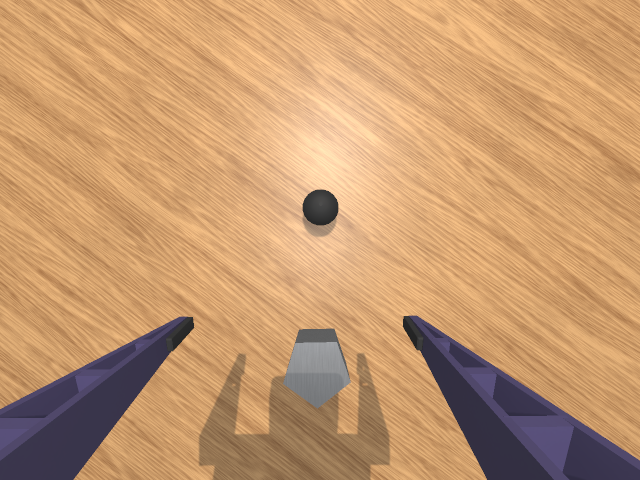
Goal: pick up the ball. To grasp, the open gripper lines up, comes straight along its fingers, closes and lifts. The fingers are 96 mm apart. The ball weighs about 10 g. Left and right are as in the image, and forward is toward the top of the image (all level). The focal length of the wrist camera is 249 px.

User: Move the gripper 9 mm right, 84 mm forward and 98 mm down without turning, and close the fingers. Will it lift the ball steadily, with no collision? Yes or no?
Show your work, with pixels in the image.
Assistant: Open fingertips: (263, 192) and (373, 191)
Their height above the table: 22 mm
Way in: clear.
The fingers overlap it by 9 mm from their tips.
They meet a corner or a slope.
That's too steep for friction to hold.
Answer: No
